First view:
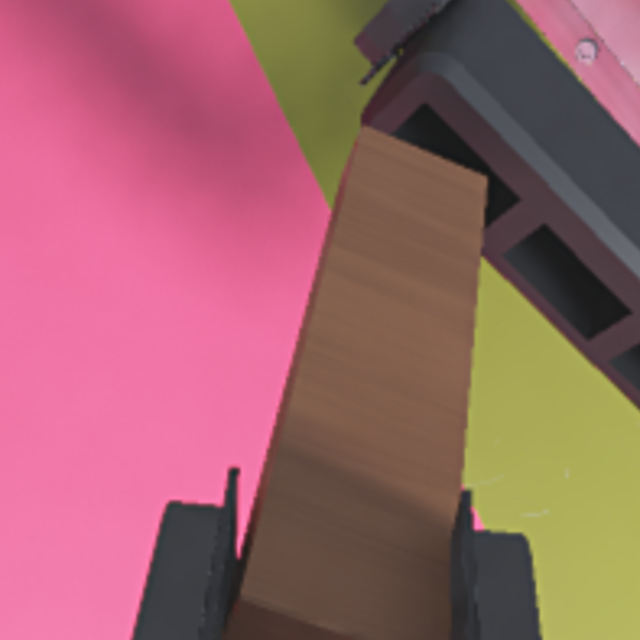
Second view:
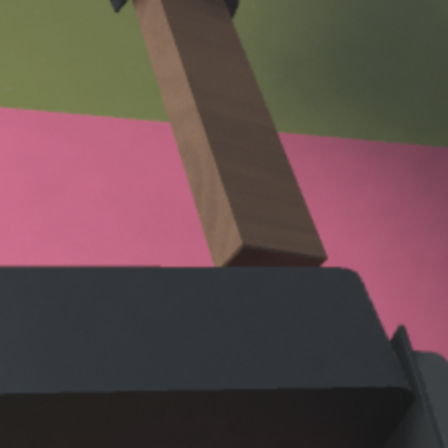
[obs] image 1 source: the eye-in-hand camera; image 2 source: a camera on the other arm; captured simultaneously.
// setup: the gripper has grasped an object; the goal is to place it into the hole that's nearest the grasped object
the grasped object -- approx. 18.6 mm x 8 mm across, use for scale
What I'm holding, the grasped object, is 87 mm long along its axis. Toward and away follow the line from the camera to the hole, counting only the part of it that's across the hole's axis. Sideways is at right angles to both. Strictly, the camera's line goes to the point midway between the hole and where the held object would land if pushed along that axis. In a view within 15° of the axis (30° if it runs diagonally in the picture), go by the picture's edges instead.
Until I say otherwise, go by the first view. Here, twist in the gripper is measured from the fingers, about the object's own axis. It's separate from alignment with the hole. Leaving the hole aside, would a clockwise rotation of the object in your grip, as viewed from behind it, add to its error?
Yes
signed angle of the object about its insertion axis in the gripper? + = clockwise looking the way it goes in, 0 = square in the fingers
+16°
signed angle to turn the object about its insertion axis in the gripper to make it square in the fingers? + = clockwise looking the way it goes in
-16°
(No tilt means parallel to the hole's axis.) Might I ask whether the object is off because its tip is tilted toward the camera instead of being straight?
No
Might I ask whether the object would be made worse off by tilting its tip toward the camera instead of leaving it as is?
No
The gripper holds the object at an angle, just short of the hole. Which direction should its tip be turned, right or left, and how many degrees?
Right, 9 degrees
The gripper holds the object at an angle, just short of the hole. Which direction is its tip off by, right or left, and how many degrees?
Left, 9 degrees
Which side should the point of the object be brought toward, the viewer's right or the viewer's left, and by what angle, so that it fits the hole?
The viewer's right, 9°
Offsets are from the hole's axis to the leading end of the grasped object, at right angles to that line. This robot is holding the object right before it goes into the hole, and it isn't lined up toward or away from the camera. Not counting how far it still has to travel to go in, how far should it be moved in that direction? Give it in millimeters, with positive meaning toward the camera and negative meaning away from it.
-2 mm
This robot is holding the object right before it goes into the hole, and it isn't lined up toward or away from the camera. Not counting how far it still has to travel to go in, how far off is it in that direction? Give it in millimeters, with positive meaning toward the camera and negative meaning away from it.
+2 mm
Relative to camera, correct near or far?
Far
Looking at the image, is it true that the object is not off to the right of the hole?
Yes
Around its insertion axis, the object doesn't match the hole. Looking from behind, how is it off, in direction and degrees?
Counter-clockwise by 20°
